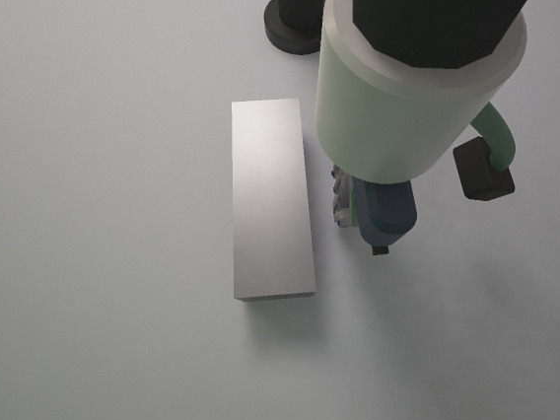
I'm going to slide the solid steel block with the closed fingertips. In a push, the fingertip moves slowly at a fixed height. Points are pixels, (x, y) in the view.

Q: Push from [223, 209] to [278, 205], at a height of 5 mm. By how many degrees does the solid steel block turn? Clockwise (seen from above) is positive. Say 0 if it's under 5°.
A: 0
